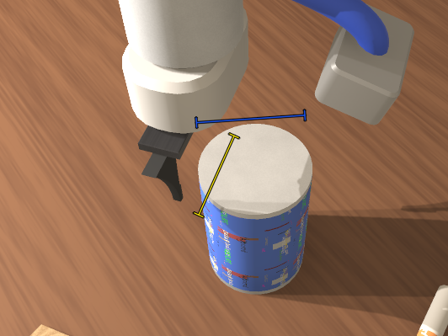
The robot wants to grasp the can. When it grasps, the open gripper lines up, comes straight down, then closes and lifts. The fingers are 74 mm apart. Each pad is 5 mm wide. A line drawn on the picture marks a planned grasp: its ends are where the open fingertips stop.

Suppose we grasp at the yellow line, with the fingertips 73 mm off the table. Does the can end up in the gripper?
No
